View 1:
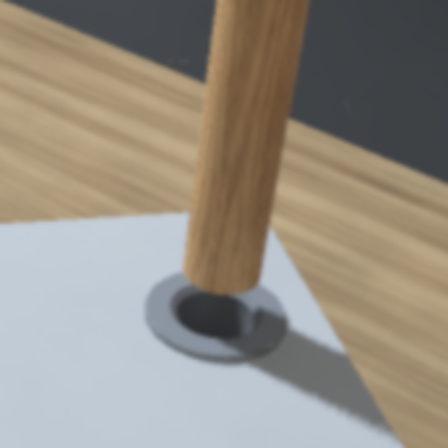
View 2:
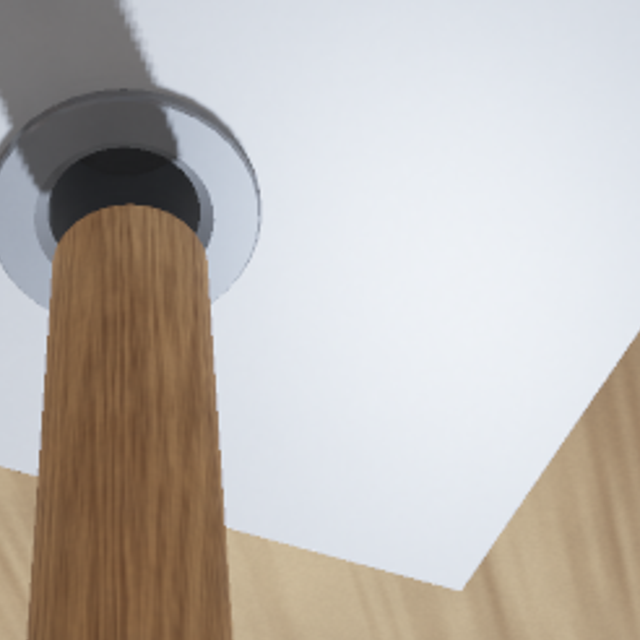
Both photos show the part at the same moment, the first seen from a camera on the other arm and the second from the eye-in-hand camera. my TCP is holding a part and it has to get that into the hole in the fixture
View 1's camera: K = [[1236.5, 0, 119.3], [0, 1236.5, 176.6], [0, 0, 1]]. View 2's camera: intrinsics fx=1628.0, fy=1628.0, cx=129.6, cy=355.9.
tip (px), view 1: x=221, y=271
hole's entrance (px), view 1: x=216, y=309
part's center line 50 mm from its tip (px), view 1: x=253, y=60
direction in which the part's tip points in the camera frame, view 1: [-0.08, 0.85, 0.52]
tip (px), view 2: x=130, y=271
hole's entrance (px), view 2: x=124, y=221
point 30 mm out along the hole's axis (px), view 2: x=123, y=382
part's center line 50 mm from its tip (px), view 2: x=130, y=605
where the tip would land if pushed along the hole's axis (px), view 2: x=130, y=216
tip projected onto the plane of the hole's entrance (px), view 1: x=215, y=312
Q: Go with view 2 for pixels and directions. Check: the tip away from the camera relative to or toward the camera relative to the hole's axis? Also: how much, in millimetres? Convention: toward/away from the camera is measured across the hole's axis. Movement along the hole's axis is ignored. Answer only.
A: toward, 0.6 mm
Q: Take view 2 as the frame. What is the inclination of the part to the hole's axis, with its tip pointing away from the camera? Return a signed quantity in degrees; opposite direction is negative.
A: 0
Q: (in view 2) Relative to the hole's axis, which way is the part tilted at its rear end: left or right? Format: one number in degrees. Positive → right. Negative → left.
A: 0
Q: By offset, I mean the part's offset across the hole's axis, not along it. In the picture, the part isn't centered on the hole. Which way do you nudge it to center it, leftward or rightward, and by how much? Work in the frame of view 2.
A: Leftward, 0.7 mm
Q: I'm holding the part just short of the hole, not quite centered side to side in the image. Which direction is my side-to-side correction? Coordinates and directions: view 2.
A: Leftward.
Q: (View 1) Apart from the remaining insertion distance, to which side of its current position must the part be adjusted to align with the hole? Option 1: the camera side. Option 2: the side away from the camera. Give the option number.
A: 2
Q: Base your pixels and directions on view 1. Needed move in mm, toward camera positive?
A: -0.9 mm
